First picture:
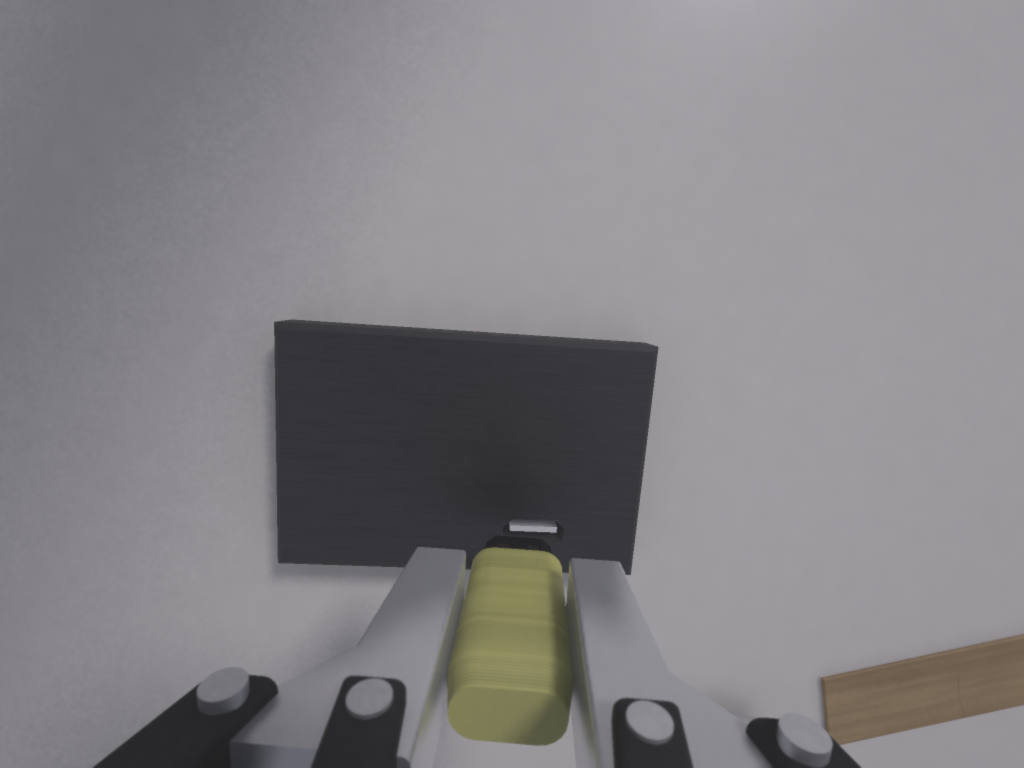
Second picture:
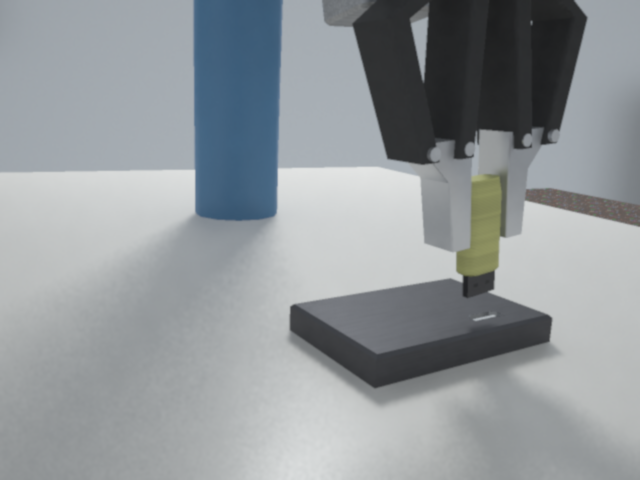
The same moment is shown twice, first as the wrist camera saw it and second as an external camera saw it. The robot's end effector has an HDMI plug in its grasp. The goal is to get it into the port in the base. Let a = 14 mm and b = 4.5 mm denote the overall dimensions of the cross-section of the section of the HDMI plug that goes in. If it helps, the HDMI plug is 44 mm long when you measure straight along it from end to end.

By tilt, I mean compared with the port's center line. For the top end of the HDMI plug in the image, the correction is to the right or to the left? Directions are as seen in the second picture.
right
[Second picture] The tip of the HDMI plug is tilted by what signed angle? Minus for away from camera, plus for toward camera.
-4°
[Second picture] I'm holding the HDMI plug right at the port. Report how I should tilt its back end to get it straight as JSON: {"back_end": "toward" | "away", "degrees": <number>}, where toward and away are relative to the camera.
{"back_end": "away", "degrees": 4}
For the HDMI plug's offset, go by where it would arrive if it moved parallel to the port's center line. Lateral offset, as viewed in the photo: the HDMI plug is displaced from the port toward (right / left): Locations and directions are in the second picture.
Left
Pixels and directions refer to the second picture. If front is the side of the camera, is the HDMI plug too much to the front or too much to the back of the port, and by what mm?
Too much to the front, 2.5 mm.
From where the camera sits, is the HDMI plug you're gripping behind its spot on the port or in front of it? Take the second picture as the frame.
In front
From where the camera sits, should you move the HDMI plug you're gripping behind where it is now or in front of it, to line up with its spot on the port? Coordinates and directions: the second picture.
Behind
